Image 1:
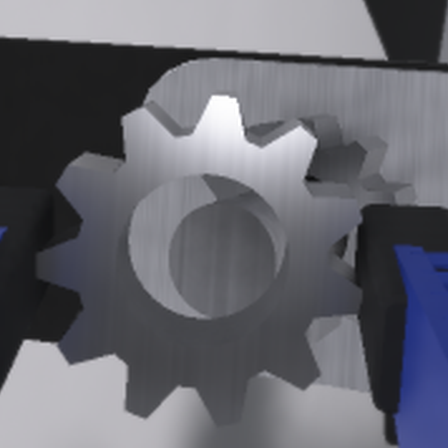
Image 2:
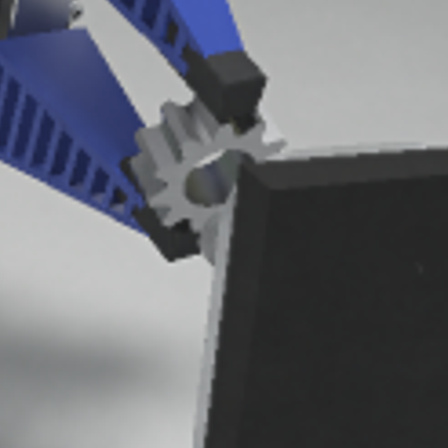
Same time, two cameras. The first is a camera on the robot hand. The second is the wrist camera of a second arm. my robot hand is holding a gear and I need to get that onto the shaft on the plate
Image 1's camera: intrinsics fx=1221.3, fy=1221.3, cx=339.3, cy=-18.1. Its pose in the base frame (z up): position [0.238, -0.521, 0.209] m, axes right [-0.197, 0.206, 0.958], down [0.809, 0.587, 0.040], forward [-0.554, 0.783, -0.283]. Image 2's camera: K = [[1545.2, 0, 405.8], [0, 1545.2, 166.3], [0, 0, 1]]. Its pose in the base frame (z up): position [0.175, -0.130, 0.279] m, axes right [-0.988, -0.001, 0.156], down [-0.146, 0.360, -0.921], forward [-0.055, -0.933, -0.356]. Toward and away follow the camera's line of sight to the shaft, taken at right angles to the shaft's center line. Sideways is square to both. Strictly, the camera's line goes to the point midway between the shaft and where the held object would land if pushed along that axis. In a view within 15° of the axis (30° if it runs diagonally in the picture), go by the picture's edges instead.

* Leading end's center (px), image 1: (207, 239)
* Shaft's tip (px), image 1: (221, 260)
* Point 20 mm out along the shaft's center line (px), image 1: (144, 293)
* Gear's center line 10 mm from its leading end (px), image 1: (203, 258)
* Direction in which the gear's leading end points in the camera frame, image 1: [-0.07, 0.04, 1.00]
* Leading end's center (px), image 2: (220, 178)
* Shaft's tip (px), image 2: (230, 235)
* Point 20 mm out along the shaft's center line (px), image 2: (185, 193)
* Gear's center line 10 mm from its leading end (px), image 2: (201, 144)
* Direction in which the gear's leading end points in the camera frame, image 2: [0.44, 0.68, -0.59]
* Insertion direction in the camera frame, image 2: [0.53, 0.38, -0.76]
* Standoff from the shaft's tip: 16 mm
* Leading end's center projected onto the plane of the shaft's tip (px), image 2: (257, 211)
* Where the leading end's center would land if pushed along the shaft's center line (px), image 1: (262, 219)
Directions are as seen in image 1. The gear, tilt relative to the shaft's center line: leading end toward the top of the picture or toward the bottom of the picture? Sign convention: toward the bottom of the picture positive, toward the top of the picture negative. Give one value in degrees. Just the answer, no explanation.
-9
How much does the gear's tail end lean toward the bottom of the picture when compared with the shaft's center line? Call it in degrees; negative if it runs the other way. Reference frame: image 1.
+9
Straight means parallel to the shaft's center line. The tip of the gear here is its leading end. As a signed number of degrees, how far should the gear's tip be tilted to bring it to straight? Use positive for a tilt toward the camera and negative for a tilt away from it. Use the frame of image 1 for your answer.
+19°
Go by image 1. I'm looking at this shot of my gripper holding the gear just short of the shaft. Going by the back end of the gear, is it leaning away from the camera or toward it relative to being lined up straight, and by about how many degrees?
Toward the camera, 19°
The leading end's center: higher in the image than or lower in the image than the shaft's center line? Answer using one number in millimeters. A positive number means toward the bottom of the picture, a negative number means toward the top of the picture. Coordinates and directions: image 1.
-3
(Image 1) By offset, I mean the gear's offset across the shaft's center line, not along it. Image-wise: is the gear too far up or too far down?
Too far up
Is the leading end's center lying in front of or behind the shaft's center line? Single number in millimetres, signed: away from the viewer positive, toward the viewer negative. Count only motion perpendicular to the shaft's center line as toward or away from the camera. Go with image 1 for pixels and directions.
-6
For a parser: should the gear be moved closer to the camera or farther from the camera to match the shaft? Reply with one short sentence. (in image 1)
It should be moved farther from the camera.
